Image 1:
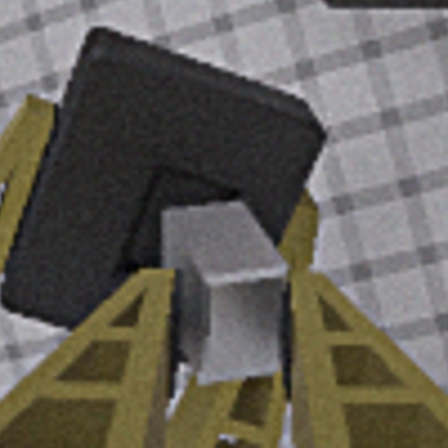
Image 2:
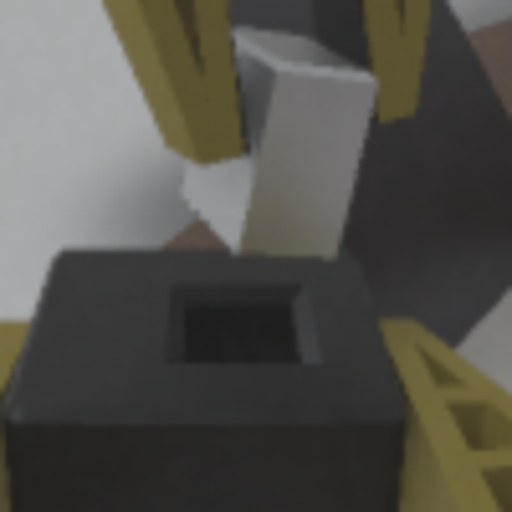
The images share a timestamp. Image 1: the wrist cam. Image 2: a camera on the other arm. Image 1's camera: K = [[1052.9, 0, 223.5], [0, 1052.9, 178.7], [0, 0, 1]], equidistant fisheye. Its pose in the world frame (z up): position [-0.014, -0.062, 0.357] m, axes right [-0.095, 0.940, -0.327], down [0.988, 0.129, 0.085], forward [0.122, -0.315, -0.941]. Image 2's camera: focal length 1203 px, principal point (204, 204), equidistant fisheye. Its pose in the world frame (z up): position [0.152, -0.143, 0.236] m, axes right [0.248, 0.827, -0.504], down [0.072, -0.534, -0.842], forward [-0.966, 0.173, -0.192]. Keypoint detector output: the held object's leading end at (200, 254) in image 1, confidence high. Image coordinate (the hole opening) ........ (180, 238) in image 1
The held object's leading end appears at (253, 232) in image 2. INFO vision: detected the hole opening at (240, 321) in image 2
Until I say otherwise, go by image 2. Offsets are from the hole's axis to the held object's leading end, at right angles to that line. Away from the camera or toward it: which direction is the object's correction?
Toward the camera.

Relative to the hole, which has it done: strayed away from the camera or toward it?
away

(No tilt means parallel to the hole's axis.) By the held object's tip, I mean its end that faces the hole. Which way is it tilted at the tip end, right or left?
left

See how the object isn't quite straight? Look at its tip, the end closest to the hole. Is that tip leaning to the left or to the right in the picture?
Left

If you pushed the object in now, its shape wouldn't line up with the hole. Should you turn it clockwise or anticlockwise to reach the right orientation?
Turn it clockwise.

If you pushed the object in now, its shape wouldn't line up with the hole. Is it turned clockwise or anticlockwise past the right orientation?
It's turned anticlockwise past it.

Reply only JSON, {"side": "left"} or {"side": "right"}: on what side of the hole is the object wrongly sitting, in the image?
{"side": "right"}

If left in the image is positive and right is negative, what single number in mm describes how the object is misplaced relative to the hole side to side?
-1 mm

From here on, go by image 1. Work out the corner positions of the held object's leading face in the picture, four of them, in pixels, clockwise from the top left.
(168, 211), (234, 204), (230, 293), (168, 302)

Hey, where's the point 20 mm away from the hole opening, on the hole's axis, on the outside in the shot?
(191, 293)

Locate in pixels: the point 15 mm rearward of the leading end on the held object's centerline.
(229, 303)

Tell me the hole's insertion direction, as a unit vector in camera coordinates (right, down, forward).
[-0.12, -0.36, 0.92]

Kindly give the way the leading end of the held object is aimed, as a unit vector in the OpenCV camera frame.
[-0.30, -0.42, 0.86]

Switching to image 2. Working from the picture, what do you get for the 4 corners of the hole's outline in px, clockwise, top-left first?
(184, 290), (292, 290), (304, 355), (182, 355)

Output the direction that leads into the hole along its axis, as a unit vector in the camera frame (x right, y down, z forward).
[0.00, 0.95, 0.31]

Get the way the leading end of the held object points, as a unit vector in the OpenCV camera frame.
[-0.19, 0.93, 0.31]

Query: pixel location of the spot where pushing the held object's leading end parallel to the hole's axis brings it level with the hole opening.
(252, 312)

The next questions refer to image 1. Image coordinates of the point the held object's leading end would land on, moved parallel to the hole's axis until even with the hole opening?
(194, 228)
